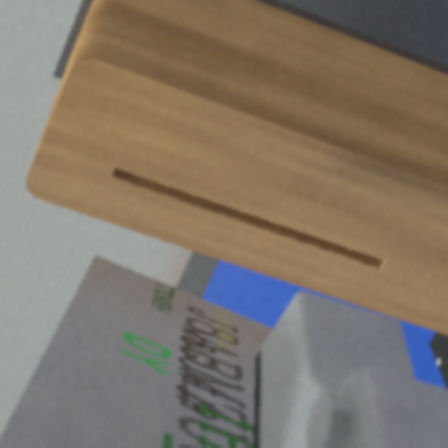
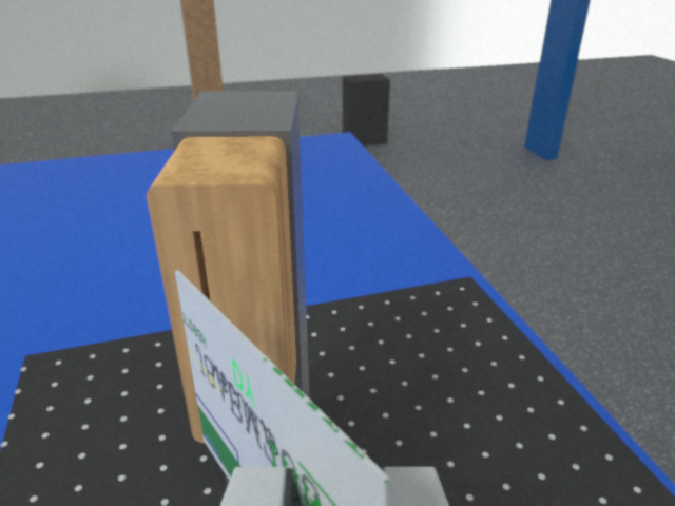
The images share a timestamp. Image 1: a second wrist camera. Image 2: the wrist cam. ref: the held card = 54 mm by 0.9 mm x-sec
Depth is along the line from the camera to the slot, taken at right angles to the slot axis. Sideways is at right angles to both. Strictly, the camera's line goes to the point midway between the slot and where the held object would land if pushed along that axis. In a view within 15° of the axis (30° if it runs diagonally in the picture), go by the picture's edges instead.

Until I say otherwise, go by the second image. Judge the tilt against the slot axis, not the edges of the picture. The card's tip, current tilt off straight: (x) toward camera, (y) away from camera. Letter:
y

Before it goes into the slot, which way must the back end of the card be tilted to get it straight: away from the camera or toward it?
The back end must be tilted 21.3° away from the camera.

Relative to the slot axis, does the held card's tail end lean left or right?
Right

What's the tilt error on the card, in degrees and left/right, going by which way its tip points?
27.4° left
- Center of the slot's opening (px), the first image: (251, 220)
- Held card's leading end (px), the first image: (242, 318)
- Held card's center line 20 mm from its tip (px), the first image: (246, 355)
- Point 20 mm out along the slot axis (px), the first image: (246, 302)
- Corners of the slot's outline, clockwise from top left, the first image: (117, 169), (383, 261), (378, 268), (113, 177)
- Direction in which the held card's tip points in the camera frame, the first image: [-0.07, 0.04, 1.00]
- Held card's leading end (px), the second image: (191, 360)
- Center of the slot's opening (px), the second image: (208, 310)
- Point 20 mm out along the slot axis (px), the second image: (194, 353)
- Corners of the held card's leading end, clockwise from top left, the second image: (175, 275), (178, 274), (205, 435), (203, 436)
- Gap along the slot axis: 23.5 mm
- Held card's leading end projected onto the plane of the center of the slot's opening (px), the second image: (208, 308)
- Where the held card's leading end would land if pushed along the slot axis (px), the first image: (249, 219)

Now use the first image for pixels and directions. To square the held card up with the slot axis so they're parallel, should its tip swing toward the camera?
Yes

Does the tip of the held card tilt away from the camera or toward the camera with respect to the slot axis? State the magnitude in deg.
Away, 34.0°

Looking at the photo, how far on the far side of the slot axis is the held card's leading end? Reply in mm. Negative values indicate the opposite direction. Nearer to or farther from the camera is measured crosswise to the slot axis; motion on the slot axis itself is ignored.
-0.2
